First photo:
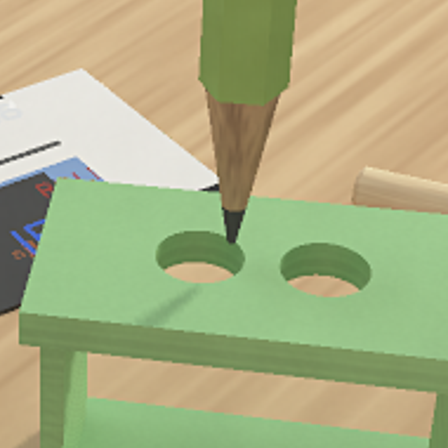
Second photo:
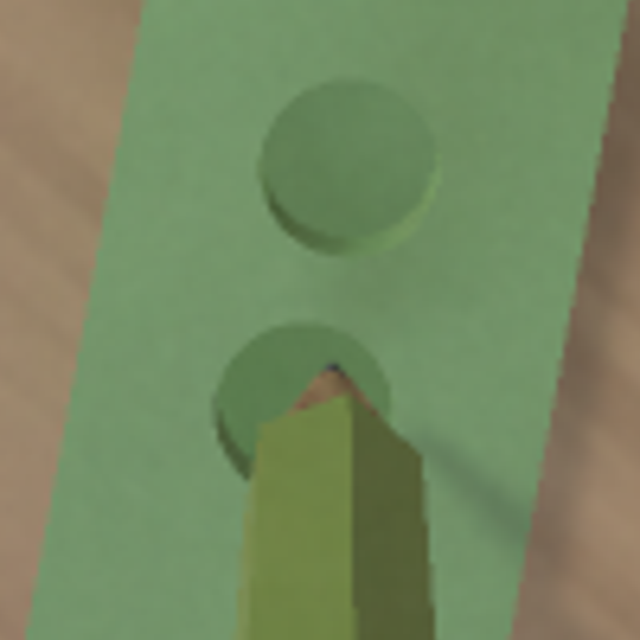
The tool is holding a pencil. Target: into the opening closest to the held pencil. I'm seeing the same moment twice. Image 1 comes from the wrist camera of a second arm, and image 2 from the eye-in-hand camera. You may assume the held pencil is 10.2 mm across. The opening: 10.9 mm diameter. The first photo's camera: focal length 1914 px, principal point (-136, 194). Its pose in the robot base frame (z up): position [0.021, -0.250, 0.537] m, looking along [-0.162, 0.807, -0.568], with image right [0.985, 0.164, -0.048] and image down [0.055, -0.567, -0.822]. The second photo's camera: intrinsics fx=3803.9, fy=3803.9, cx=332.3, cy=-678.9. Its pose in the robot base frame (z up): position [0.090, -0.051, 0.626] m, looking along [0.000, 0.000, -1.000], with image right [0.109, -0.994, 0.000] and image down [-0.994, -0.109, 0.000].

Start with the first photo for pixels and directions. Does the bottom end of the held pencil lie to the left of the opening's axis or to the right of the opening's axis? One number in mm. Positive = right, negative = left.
+3.7
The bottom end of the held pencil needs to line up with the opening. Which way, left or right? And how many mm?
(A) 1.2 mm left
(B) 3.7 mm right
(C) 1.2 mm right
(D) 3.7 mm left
D
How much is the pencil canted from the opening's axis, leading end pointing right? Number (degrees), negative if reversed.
0
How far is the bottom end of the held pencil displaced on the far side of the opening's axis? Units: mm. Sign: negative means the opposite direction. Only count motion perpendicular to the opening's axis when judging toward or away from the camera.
-1.3
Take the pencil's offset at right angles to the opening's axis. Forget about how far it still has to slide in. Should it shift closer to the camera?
No
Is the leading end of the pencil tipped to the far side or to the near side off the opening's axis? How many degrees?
0 degrees
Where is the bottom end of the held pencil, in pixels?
(231, 241)
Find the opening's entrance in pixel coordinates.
(199, 256)
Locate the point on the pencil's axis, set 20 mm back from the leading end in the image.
(242, 101)
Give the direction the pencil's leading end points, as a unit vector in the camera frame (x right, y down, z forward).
[0.05, 0.82, 0.57]
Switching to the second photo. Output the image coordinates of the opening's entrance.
(303, 412)
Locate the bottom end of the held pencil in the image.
(332, 371)
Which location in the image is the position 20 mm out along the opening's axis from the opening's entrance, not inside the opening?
(301, 514)
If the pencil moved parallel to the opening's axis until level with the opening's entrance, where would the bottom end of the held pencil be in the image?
(332, 355)
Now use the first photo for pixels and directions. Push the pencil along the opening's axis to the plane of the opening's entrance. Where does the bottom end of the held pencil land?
(229, 264)
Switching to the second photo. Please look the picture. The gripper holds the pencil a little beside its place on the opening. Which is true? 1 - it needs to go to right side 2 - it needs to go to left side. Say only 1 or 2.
2
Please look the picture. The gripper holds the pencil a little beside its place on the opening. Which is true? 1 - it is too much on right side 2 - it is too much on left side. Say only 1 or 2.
1
